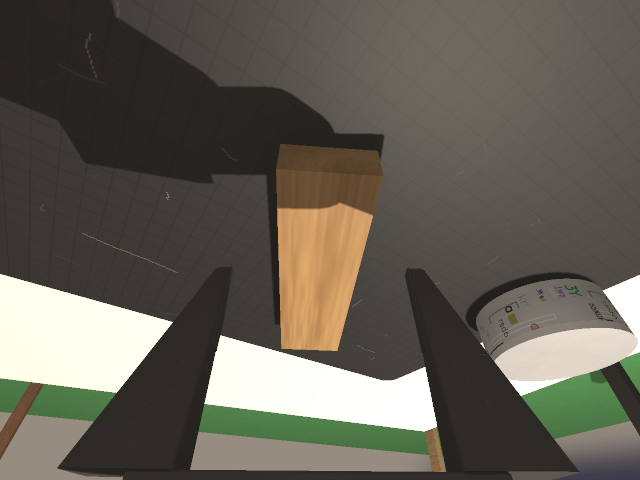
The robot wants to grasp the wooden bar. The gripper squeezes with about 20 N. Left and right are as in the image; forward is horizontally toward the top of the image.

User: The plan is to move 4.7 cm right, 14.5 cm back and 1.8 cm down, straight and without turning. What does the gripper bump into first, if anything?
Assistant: Nothing

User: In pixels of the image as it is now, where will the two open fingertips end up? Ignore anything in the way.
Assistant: (335, 367) and (425, 368)

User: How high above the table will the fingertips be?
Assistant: 2.8 cm
